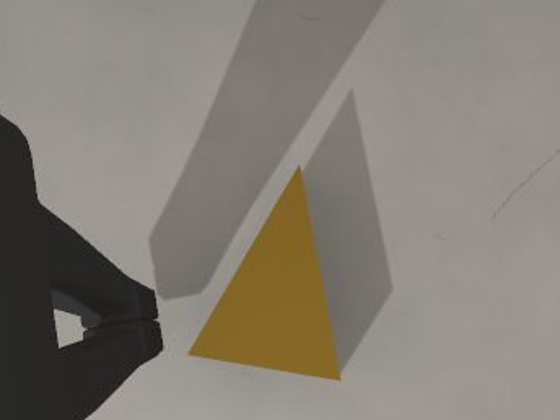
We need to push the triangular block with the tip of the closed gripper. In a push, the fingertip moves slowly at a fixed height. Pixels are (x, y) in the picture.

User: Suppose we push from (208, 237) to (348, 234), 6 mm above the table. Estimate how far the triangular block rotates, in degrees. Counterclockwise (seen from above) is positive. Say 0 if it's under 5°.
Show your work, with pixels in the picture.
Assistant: In the picture, it goes mostly right.
The center of mass is at (278, 299).
The push's line passes above the center of mass.
Pushing right, above the center of mass, turns it clockwise.
Answer: -48
